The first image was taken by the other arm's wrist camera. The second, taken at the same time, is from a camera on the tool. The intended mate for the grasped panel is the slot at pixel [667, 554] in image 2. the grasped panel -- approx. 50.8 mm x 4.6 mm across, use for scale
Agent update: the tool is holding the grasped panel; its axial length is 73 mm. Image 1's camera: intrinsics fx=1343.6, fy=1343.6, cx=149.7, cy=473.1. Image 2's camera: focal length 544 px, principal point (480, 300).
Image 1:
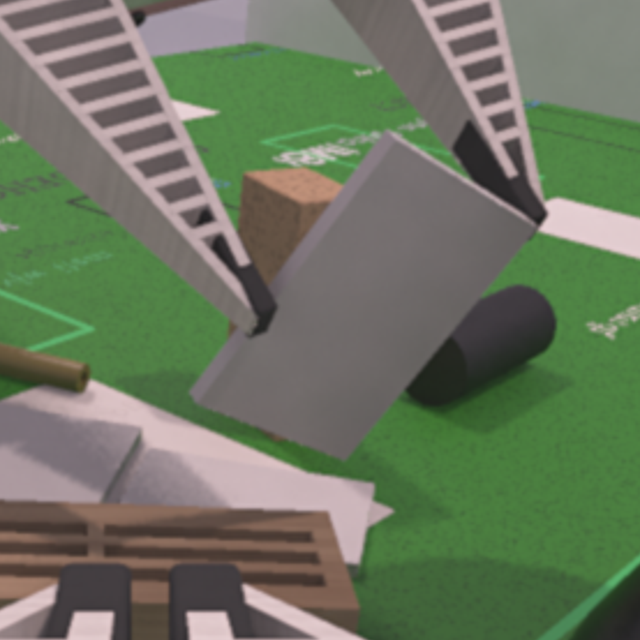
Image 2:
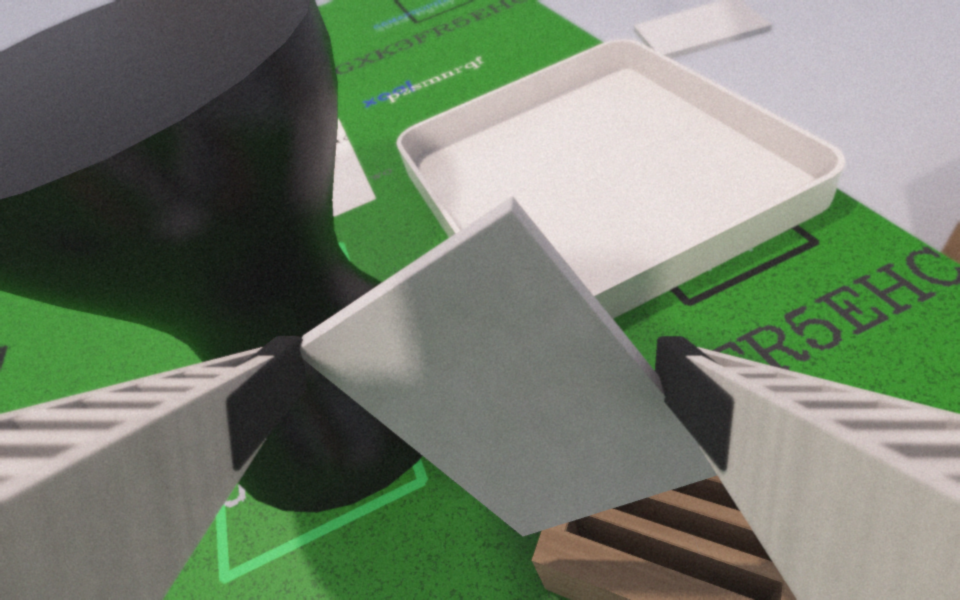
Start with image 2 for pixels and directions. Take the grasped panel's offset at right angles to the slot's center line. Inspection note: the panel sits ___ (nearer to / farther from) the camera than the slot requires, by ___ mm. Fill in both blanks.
Farther from, 1.8 mm
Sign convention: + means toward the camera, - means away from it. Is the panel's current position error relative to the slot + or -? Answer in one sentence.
The error is -.
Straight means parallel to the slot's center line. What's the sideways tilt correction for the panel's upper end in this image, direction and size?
Right, 29°
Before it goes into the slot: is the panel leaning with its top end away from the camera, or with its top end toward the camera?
away
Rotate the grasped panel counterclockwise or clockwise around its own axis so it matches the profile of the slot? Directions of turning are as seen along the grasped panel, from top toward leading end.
clockwise
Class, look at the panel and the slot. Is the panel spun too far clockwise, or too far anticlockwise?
anticlockwise
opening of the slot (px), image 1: (208, 532)
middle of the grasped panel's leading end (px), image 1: (270, 428)
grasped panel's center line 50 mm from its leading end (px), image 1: (401, 262)
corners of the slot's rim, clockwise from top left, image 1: (103, 523), (310, 530), (314, 542), (104, 535)
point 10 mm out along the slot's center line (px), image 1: (212, 497)
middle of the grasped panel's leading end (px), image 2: (615, 498)
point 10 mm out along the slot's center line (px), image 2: (669, 542)
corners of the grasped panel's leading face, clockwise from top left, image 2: (524, 519), (722, 454), (727, 472), (523, 536)
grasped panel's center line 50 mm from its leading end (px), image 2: (475, 363)
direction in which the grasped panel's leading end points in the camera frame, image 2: [0.62, 0.66, 0.42]
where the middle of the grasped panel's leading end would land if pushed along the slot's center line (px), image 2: (618, 539)
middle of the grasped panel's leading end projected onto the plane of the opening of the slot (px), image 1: (258, 533)
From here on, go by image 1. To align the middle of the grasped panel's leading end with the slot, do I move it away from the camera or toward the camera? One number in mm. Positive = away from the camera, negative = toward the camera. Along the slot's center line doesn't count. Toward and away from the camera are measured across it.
-2.4
